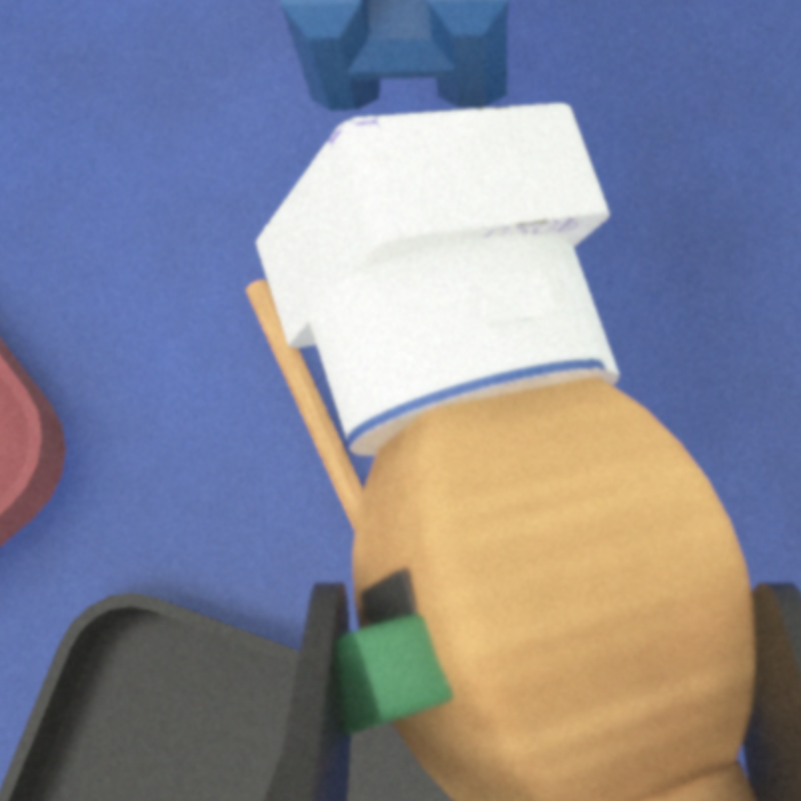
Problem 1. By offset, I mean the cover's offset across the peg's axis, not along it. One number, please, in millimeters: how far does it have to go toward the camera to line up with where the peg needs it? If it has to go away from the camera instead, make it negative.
+5 mm

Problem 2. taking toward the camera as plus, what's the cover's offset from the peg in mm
-5 mm

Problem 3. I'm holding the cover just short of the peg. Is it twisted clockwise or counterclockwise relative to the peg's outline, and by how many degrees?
Clockwise, 29.6 degrees.

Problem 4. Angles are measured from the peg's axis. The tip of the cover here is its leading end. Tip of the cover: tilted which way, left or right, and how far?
17.8° to the left

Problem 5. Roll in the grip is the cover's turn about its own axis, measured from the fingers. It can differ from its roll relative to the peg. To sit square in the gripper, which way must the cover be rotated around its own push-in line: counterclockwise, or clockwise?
It must be rotated counterclockwise, by 27.9 degrees.

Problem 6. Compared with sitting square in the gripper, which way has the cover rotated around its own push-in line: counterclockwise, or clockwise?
It has rotated clockwise, by 27.9 degrees.

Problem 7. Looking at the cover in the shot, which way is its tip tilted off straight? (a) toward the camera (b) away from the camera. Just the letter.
b

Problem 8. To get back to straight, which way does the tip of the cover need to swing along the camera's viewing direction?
Toward the camera
